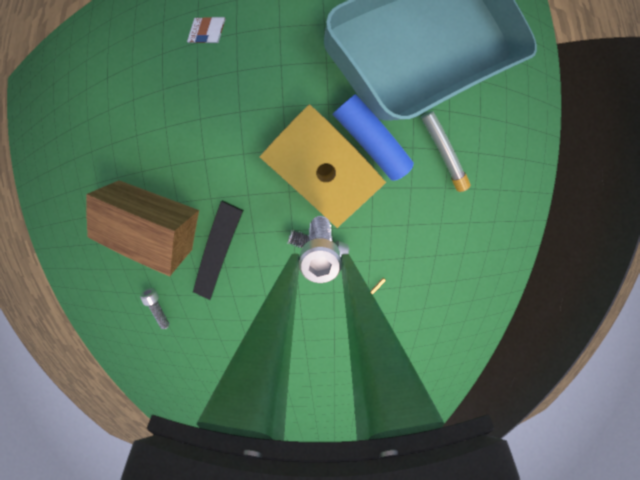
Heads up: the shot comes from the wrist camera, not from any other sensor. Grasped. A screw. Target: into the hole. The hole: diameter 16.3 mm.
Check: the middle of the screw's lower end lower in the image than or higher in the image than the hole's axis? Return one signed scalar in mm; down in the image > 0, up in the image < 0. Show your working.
Tip at (320, 225), hole at (326, 172)
Gap along the axis ≈ 18.9 mm
Pushed straight in, it lands at (319, 216)
Its miss has a component of 44.0 px down in the image
Scale that way ≈ 1.17 px/mm
Offset = 44.0 / 1.17 = 37.6 mm
=> 37.6
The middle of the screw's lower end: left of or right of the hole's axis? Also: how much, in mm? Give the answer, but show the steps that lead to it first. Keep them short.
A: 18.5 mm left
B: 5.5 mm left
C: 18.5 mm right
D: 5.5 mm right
Tip at (320, 225), hole at (326, 172)
Gap along the axis ≈ 18.9 mm
Pushed straight in, it lands at (319, 216)
Its miss has a component of 6.6 px left
Scale that way ≈ 1.21 px/mm
Offset = 6.6 / 1.21 = 5.5 mm
=> B
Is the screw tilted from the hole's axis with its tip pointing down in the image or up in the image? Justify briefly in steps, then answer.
Tip at (320, 225)
50 mm back along its center line: (320, 259)
If it were straight, that would be at (323, 256)
The difference has a component of 3.1 px down in the image
At about 1.46 px/mm, that's 3.1 / 1.46 = 2.1 mm
Its tail end leans asin(2.1 / 50) = 2° that way, so its tip points up in the image
=> Up
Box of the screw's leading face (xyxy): [310, 216, 329, 233]
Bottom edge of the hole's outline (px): (326, 182)
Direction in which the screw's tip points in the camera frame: [0.00, -0.46, 0.89]
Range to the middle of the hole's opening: 20.2 cm
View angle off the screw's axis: 24°
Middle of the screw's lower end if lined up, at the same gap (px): (327, 177)
